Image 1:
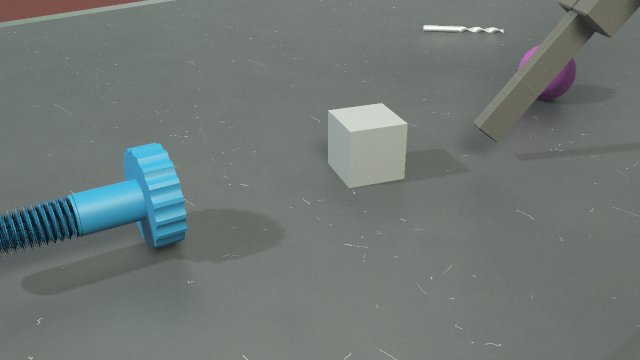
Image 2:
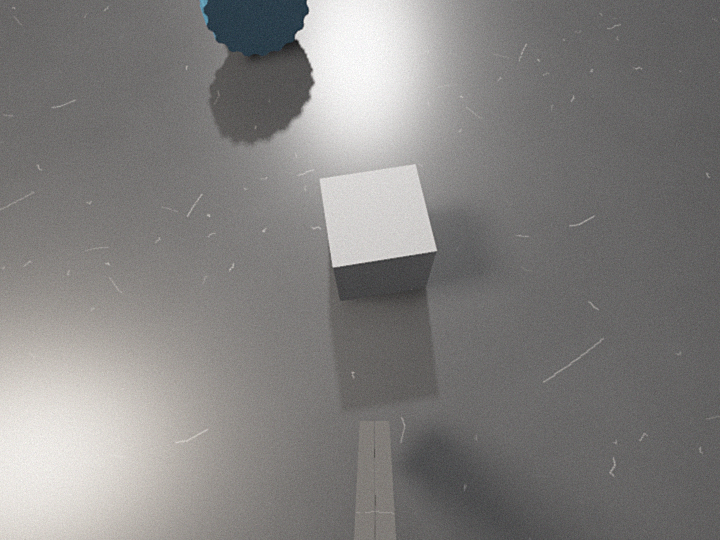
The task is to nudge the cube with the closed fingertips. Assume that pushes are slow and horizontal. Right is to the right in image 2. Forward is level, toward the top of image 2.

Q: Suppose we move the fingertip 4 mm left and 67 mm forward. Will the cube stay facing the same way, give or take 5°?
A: No.
